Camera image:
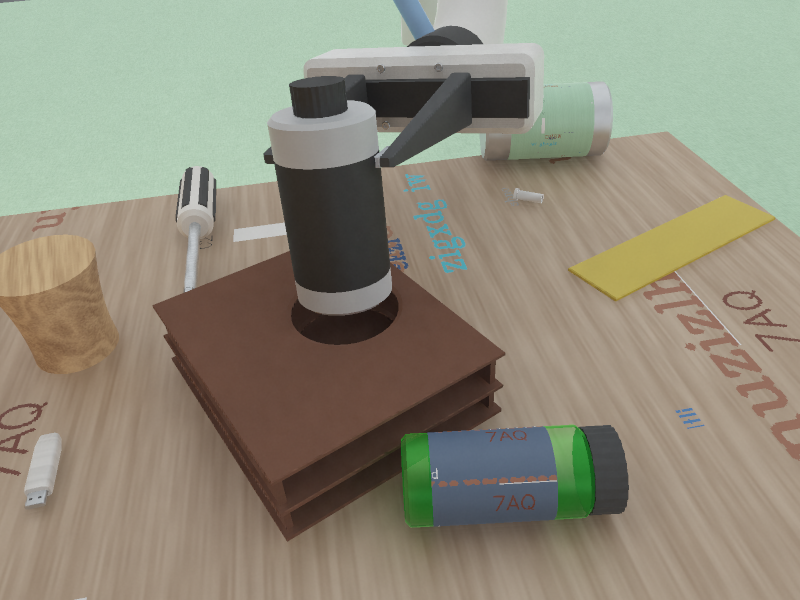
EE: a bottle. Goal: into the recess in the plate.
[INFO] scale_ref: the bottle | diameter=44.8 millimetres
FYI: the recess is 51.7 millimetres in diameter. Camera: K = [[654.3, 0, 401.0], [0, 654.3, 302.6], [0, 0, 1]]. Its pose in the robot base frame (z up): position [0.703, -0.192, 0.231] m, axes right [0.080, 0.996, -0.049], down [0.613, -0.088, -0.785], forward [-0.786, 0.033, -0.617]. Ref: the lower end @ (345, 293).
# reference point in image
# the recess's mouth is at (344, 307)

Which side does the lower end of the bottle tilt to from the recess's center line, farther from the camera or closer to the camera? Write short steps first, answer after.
If it were straight, the bottle would be seen about 53° from end-on
It's seen about 62° from end-on
Its rear end leans 62 - 53 = 9° farther from the camera, so its lower end points closer to the camera
So: closer

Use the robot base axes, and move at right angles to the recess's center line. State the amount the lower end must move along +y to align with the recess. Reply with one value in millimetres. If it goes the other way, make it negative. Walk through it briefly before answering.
Move right ≈ -1.3 mm, along [-0.07, 1.00, 0.00]
Move farther from the camera ≈ -2.2 mm, along [-1.00, -0.07, 0.00]
y: -1.3 × 1.0 + -2.2 × -0.07 = -1.1 mm
So: -1.1

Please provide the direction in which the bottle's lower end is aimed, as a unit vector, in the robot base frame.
[0.16, 0.02, -0.99]

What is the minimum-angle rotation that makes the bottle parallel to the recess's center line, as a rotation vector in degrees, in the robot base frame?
[-1, 9, 0]

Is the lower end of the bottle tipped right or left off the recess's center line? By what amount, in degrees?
0°
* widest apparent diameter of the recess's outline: 108 px
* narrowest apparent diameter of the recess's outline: 66 px
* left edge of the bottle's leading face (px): (302, 299)
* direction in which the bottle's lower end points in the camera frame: [0.08, 0.87, 0.49]
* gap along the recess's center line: 6.2 mm
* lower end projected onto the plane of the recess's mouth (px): (346, 304)
